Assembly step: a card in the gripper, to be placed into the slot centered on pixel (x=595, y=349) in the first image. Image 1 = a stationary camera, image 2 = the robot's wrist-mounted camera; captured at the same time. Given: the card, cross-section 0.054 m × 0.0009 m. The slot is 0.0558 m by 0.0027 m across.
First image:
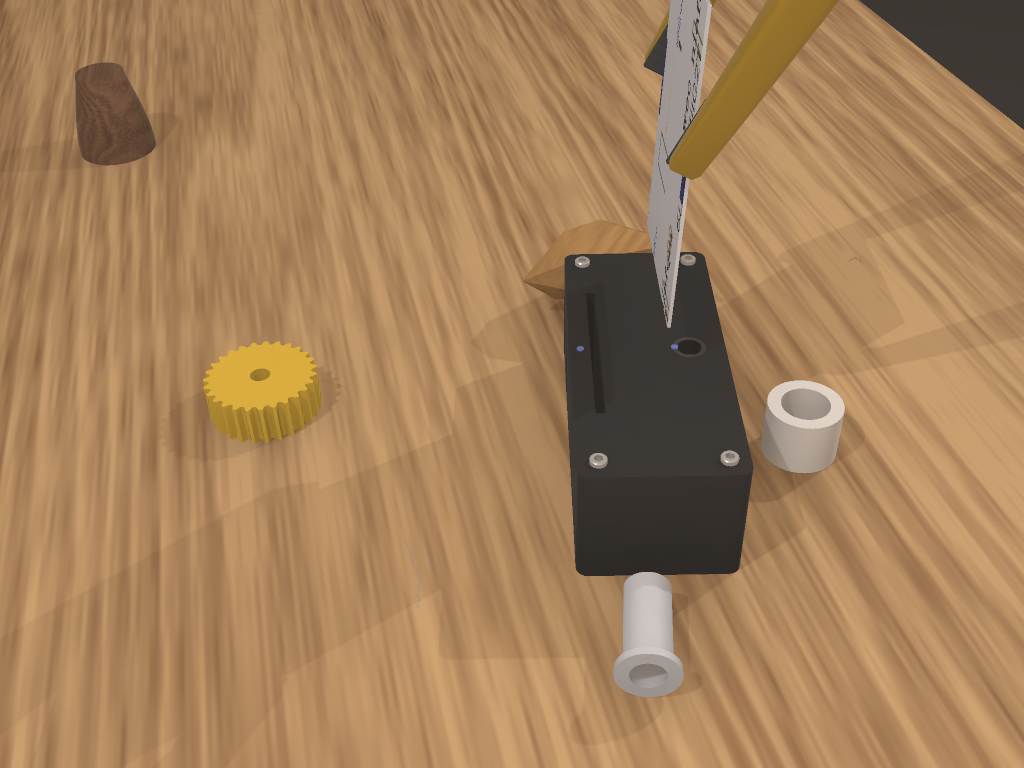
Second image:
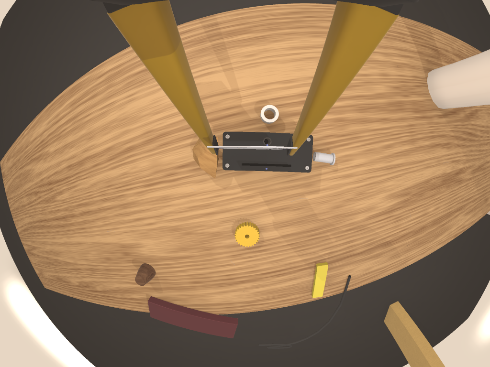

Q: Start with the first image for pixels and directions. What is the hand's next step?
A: Tilt the card's tail end 3° left, pivoting on its tip. Move the card 16.6 mm left and 17.1 mm closer to the camera. Then push it straight in.
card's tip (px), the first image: (657, 272)
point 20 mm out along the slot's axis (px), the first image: (596, 289)
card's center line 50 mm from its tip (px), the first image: (677, 106)
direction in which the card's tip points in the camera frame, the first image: [-0.02, 0.79, 0.62]
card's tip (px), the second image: (253, 148)
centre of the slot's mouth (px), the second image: (266, 164)
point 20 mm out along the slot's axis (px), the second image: (268, 167)
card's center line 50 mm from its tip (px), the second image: (252, 147)
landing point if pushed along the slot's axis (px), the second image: (253, 148)
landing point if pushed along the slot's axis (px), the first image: (655, 315)

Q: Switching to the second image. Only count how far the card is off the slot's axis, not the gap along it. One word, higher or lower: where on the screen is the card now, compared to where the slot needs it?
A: higher

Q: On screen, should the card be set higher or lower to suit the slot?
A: lower
